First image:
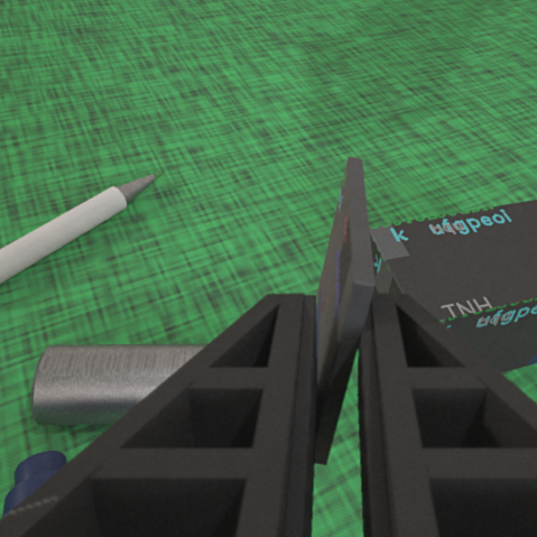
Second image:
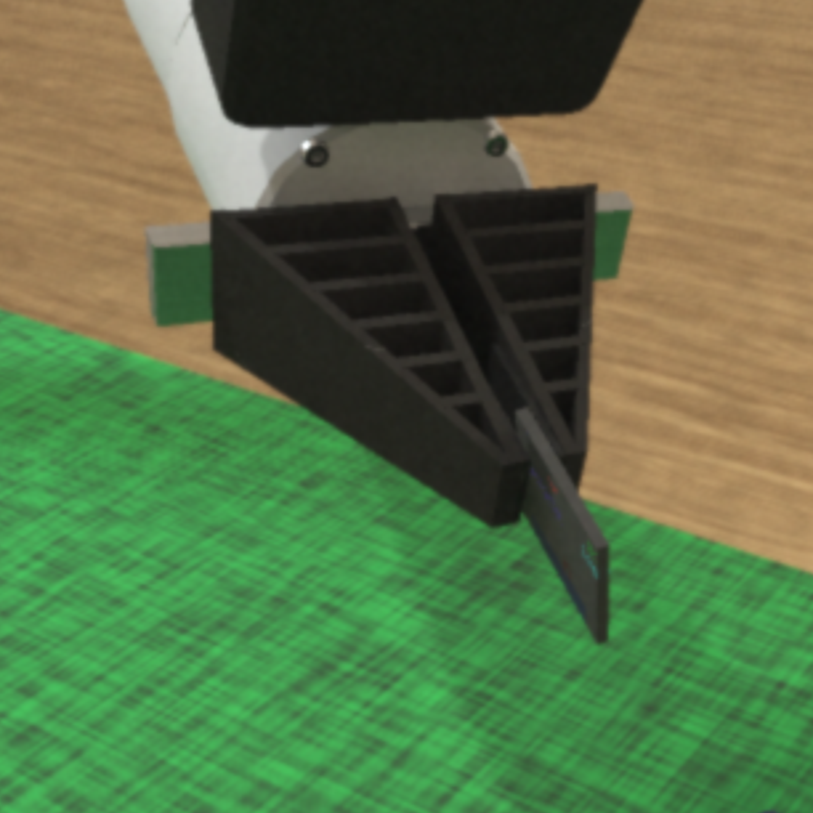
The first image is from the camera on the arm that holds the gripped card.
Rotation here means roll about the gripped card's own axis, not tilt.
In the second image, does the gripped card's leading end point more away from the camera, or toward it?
Toward
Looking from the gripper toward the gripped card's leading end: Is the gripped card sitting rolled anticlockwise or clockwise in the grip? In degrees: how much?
12° clockwise
